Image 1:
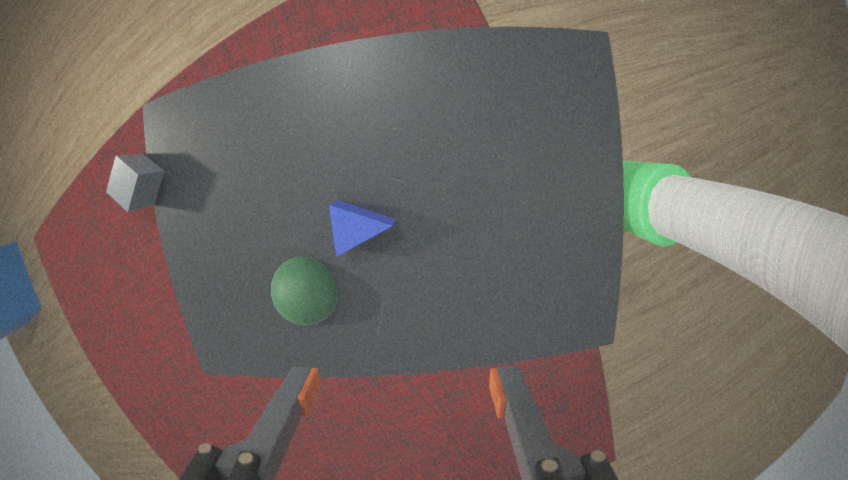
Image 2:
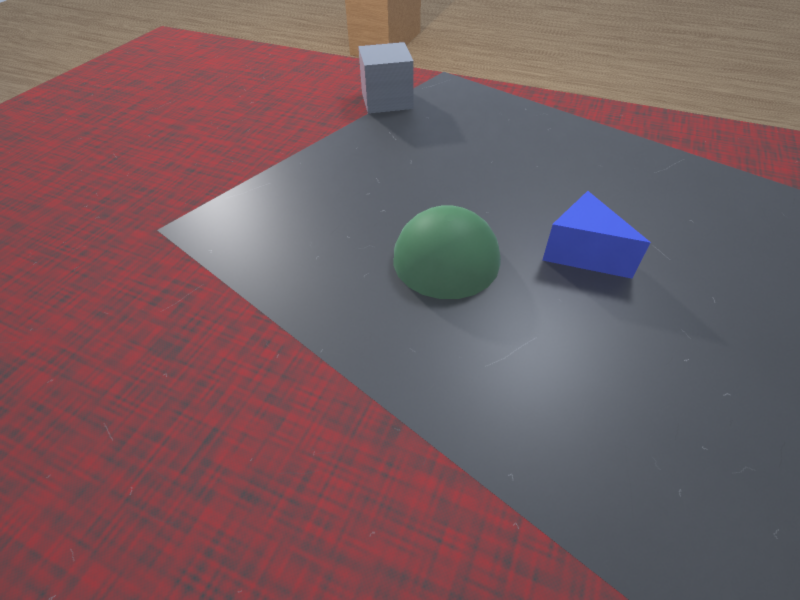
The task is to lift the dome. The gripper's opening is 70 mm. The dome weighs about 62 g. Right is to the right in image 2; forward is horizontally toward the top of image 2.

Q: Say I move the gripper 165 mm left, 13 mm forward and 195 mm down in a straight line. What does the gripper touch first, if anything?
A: Nothing
